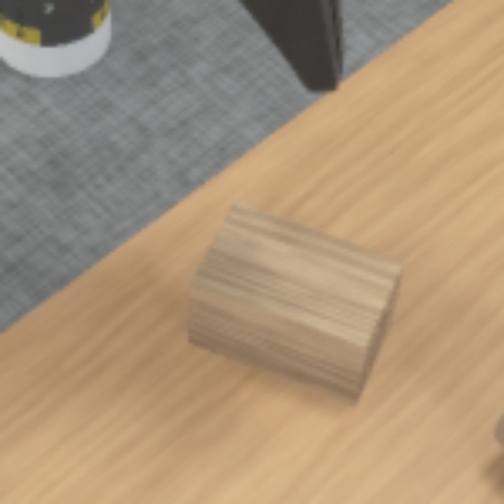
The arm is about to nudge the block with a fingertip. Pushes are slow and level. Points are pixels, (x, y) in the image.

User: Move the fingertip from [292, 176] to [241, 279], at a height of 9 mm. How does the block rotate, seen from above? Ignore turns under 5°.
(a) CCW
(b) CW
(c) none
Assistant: a
